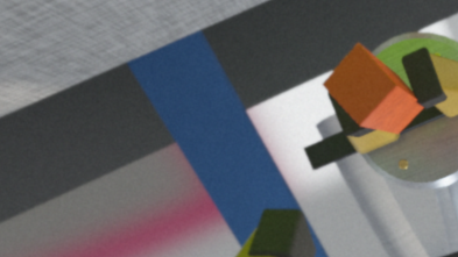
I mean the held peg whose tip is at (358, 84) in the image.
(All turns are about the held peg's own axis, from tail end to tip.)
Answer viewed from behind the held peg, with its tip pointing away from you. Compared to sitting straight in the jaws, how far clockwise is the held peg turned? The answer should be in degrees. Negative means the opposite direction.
22.0
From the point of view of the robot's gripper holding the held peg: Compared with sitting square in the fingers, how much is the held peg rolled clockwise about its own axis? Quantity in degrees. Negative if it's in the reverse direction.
22.0
